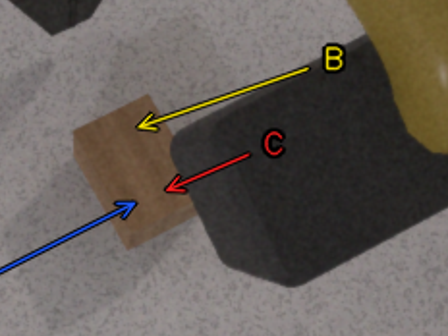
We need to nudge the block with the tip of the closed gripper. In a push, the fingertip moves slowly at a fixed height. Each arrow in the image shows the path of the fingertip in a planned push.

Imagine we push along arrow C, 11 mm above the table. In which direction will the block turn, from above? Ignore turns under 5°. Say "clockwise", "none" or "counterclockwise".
clockwise
